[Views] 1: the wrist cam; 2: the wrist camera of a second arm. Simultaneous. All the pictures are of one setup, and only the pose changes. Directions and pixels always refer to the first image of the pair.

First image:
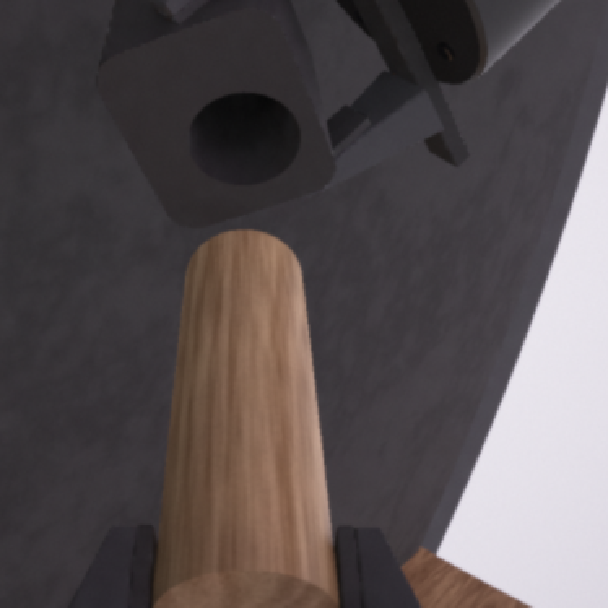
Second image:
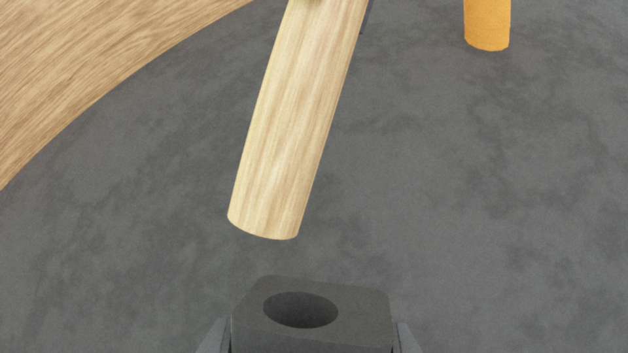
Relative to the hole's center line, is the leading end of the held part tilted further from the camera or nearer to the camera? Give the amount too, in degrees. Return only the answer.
Further, 12°

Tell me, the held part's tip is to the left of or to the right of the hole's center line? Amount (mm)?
Left, 1.8 mm
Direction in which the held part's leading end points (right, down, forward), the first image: [-0.01, -0.42, 0.91]
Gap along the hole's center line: 25.6 mm

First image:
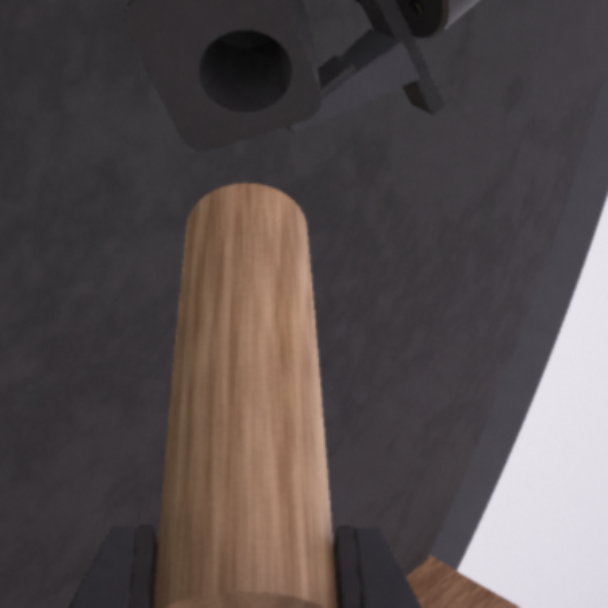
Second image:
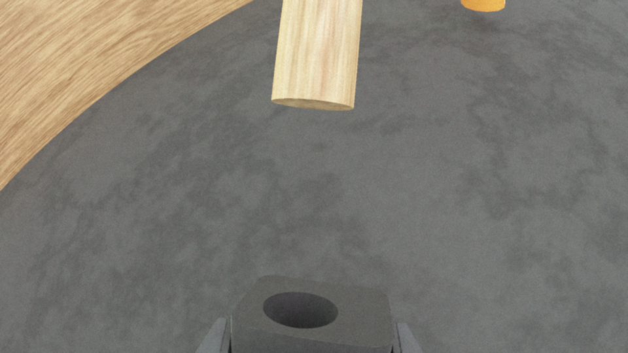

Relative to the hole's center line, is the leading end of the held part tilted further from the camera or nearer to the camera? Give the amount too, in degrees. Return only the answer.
0°

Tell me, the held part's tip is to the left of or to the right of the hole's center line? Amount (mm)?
Right, 0.5 mm
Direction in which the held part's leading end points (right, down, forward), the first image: [0.00, -0.56, 0.83]
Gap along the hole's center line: 65.2 mm

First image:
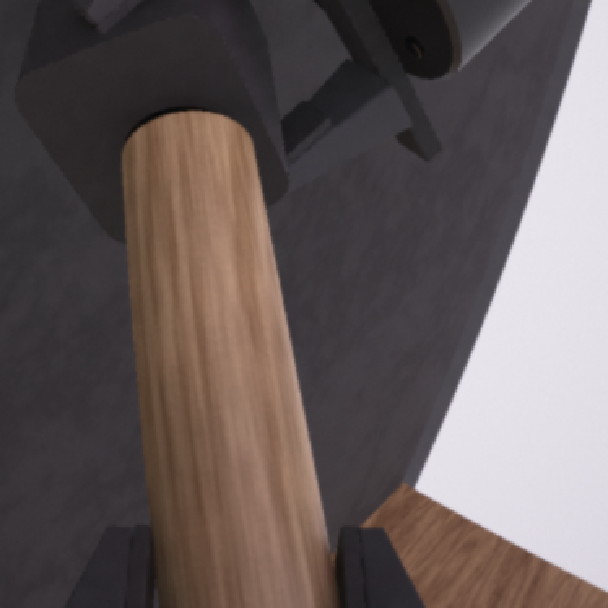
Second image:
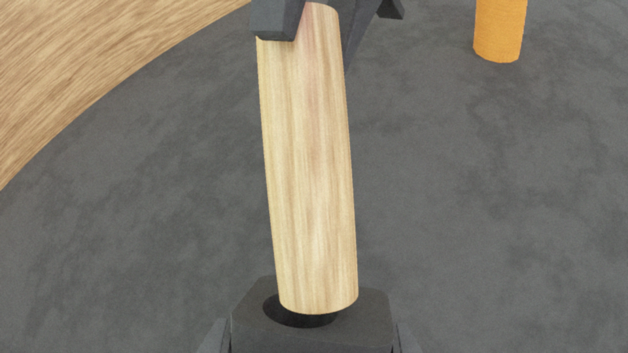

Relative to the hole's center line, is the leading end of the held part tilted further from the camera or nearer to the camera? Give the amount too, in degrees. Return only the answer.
Nearer, 9°

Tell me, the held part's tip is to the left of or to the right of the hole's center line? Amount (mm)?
Right, 0.4 mm
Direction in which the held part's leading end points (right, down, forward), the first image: [-0.14, -0.77, 0.62]
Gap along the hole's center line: 7.4 mm

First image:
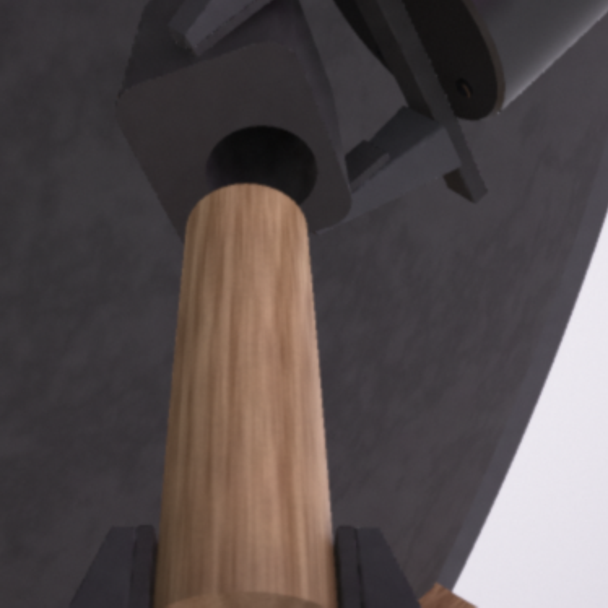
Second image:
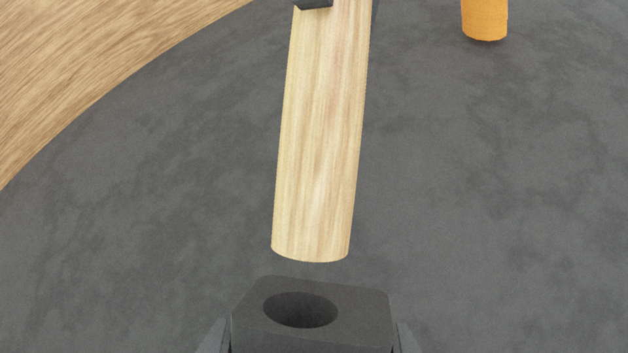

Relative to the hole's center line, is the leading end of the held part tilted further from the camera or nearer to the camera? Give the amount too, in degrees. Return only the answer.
0°

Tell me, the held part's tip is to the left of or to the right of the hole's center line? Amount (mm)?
Left, 3.3 mm
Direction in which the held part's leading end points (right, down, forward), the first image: [0.00, -0.56, 0.83]
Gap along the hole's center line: 20.5 mm
